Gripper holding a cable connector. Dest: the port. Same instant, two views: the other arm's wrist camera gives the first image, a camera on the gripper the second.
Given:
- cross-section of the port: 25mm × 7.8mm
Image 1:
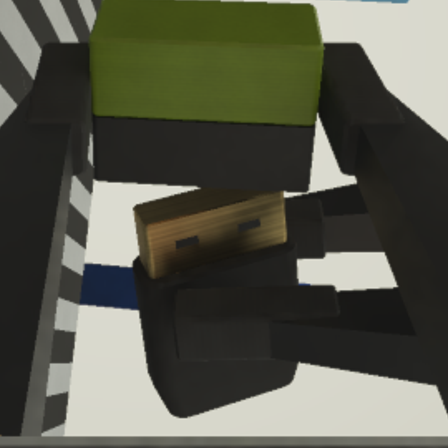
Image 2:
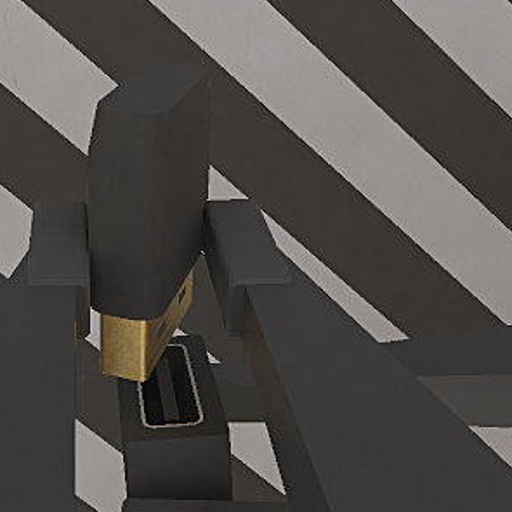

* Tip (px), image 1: (208, 197)
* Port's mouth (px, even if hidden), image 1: (201, 158)
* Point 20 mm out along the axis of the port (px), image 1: (198, 258)
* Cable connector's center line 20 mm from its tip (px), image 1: (218, 297)
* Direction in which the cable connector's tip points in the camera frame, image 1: [-0.12, -0.93, -0.36]
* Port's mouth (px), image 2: (165, 382)
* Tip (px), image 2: (148, 334)
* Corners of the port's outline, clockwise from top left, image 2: (136, 348), (182, 344), (201, 422), (146, 426)
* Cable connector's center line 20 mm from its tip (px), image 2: (151, 214)
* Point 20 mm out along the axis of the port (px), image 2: (156, 262)
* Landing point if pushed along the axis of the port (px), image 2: (152, 387)
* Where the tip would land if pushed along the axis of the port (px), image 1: (209, 151)

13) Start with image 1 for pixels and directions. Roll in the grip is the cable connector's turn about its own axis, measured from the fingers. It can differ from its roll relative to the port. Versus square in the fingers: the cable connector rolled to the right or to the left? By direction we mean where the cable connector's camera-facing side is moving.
Right

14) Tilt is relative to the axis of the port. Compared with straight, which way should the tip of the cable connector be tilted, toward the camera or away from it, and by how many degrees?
Toward the camera, 5°

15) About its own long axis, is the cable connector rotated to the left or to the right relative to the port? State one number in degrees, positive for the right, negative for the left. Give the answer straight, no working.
22

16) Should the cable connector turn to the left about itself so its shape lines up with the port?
Yes

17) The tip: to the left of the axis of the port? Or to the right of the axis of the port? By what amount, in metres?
0.001 m right

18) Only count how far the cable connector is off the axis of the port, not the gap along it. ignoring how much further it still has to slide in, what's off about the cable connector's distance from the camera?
it's too far

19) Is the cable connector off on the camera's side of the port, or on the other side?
the other side

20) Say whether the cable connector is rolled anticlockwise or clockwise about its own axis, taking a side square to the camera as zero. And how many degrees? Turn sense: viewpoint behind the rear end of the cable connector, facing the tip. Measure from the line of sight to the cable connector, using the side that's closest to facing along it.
17° clockwise

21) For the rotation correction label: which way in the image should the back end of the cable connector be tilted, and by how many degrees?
Left, 7°

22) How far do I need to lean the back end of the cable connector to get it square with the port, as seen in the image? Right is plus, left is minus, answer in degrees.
-7°
